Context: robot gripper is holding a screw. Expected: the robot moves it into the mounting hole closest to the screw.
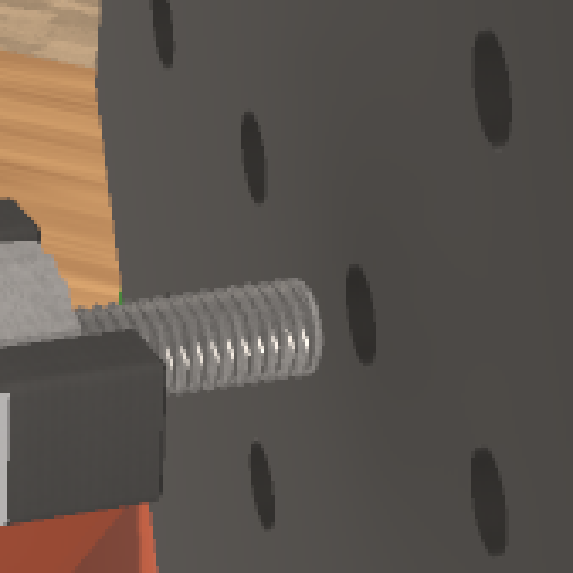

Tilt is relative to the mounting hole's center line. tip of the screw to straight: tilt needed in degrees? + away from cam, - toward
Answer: -9°
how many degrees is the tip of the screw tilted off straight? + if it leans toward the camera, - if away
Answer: -9°
